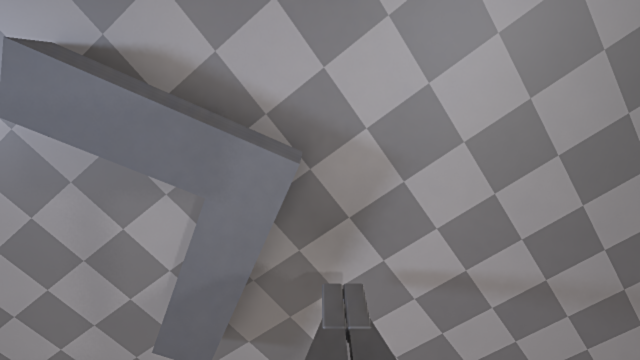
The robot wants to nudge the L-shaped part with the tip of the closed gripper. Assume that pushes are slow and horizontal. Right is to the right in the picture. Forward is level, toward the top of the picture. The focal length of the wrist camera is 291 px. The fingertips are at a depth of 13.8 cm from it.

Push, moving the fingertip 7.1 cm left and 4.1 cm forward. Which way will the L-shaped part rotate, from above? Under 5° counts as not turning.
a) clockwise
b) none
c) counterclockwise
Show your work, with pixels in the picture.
The push goes from (342, 290) to (179, 213).
In the picture, it goes mostly left.
The center of mass is at (190, 210). Projected to the push's height, it's at (184, 215).
The push's line passes through the center of mass.
Pushing left, through the center of mass, slides it with almost no turn.
Answer: b
